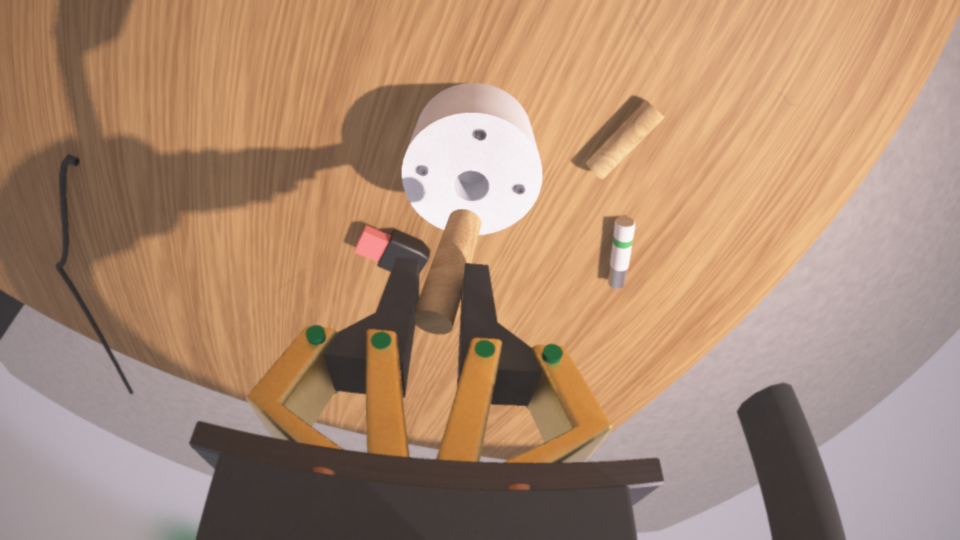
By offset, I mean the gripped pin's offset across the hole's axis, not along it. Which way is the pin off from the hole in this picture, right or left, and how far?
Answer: Left, 1.5 mm
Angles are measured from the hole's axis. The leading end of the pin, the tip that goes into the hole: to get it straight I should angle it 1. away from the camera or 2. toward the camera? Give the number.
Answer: 1
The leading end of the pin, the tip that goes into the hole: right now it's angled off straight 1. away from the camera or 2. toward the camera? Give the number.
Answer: 2
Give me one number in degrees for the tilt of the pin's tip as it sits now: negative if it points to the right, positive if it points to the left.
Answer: -10°
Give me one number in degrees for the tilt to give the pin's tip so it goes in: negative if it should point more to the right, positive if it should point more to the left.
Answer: +10°
